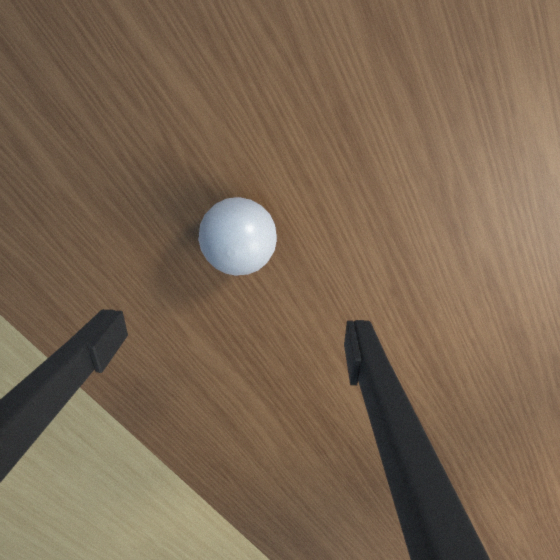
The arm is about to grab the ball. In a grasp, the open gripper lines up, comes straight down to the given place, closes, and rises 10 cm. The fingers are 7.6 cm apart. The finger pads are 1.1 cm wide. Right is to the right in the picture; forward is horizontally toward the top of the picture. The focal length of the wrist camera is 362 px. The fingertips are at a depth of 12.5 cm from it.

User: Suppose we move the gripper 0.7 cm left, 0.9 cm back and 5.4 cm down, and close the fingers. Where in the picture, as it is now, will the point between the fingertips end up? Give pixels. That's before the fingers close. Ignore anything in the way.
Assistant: (240, 276)

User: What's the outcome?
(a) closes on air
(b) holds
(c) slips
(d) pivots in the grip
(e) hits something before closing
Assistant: c

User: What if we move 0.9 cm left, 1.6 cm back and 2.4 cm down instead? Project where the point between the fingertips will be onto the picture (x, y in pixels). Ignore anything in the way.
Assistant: (224, 323)

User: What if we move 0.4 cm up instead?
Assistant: (231, 335)

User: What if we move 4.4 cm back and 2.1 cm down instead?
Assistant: (247, 379)

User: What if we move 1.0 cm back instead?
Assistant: (235, 350)
